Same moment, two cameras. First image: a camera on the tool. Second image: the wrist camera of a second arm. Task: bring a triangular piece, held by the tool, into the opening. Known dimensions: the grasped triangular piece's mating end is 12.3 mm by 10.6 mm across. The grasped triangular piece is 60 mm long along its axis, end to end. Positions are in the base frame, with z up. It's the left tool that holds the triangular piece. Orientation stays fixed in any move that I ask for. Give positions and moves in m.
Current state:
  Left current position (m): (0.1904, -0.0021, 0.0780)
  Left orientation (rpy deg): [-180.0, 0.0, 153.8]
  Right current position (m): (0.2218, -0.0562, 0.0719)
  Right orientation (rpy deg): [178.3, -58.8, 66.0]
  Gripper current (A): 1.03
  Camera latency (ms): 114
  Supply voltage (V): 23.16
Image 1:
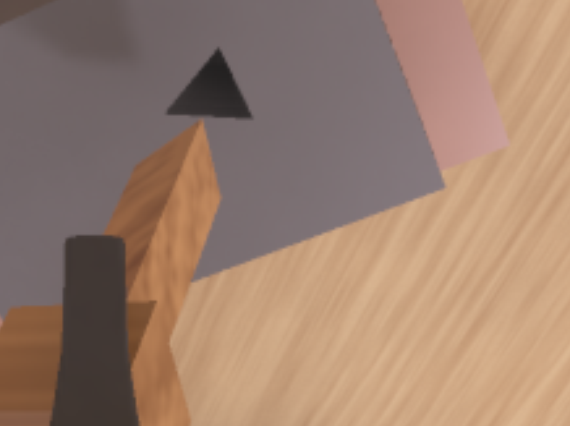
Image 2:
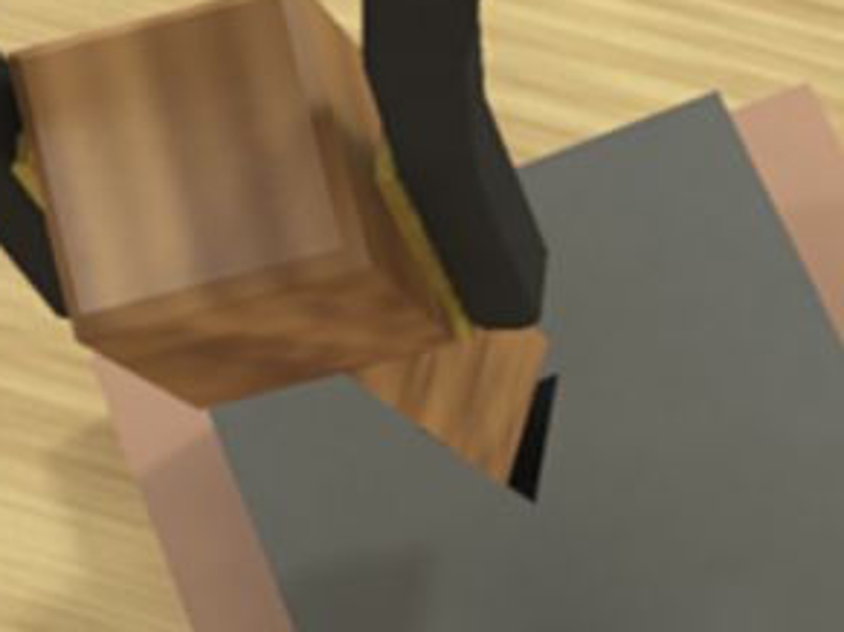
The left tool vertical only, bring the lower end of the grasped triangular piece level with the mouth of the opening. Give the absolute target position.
(0.1904, -0.0021, 0.0651)

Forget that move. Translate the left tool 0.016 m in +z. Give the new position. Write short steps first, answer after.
Now at (0.1904, -0.0021, 0.0780)
Move by (0.0000, 0.0000, 0.0160)
x: 0.1904 + 0.0000 = 0.1904
y: -0.0021 + 0.0000 = -0.0021
z: 0.0780 + 0.0160 = 0.0940
=> (0.1904, -0.0021, 0.0940)
